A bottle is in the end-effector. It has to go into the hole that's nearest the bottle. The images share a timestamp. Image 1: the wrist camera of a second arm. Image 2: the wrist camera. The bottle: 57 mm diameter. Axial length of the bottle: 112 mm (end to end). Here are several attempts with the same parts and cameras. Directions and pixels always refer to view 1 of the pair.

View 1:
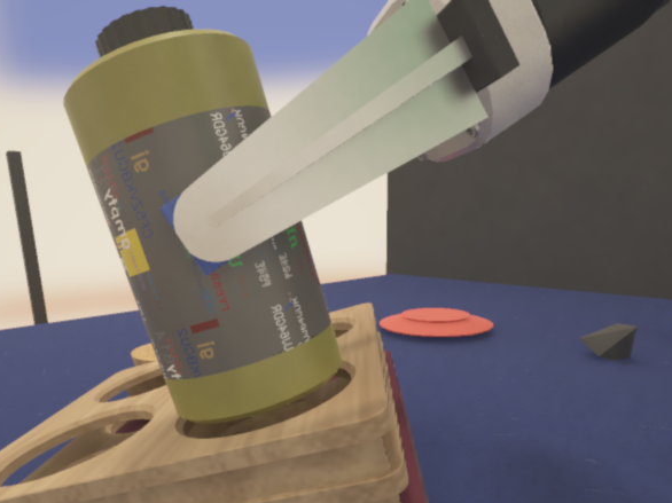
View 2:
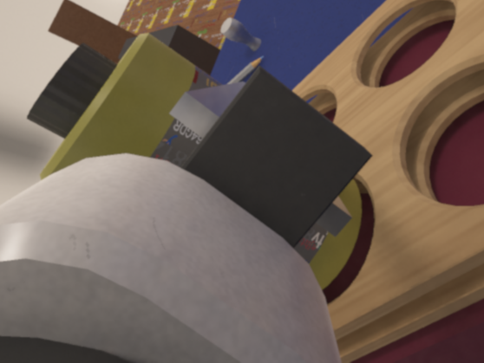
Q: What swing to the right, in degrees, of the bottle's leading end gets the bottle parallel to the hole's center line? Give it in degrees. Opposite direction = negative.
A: 0

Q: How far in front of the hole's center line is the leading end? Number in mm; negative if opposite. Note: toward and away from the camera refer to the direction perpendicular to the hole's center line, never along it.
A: -0.3

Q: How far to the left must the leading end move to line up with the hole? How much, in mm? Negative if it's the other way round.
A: -0.5

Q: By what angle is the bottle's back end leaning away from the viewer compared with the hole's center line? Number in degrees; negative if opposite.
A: 0
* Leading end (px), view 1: (260, 387)
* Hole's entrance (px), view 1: (264, 393)
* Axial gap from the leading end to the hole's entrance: 2.6 mm

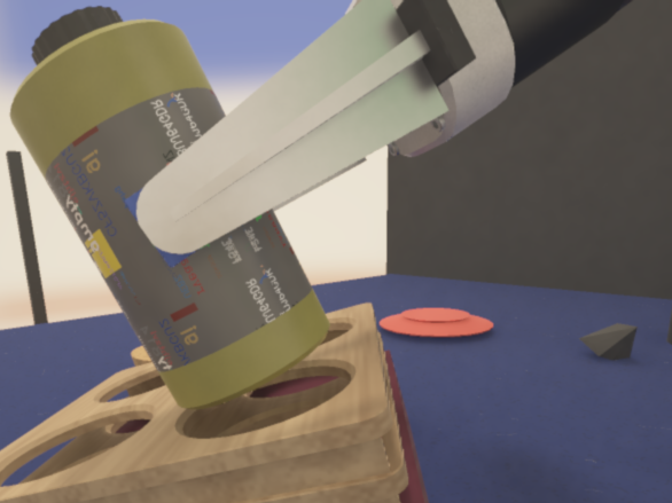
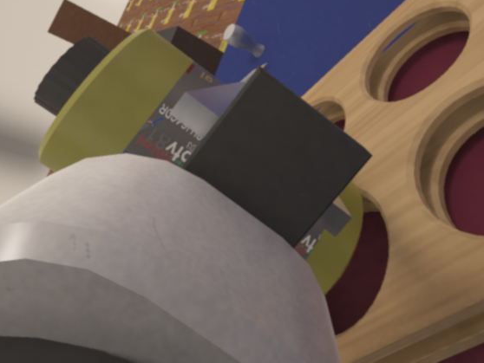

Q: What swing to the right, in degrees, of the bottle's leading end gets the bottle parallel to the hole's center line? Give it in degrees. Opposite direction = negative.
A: -10

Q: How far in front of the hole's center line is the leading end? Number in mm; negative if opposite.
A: -2.6
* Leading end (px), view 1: (255, 365)
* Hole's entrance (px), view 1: (264, 393)
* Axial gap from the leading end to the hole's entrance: 9.5 mm
